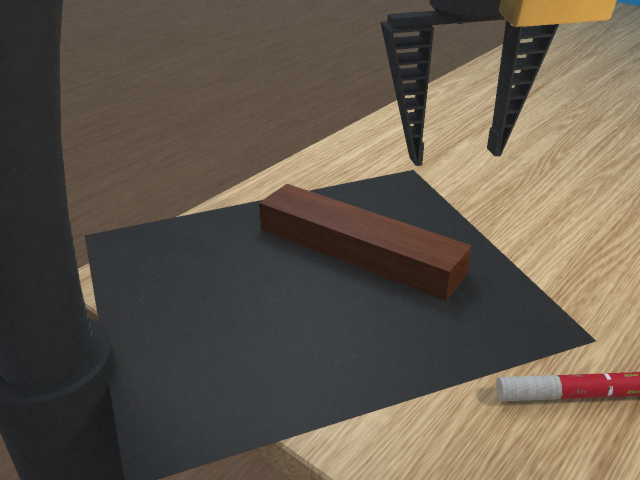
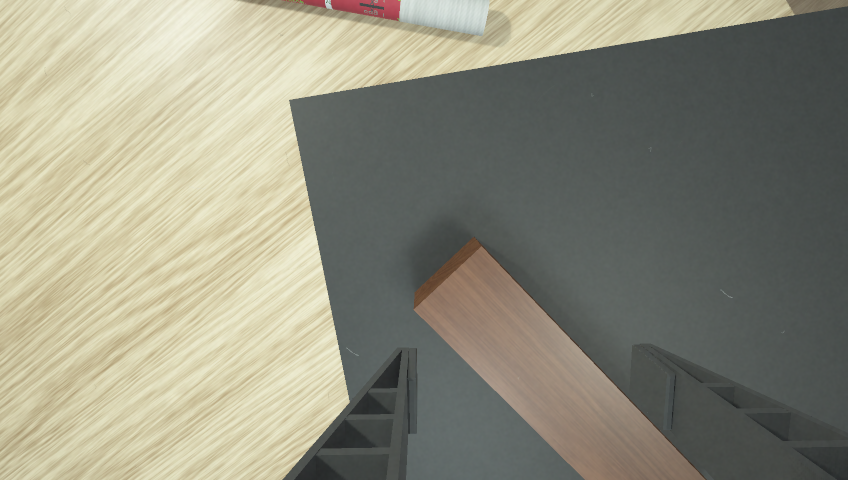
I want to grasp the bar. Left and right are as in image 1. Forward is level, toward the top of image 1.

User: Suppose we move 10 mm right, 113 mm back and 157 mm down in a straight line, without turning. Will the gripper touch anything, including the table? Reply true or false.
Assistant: true
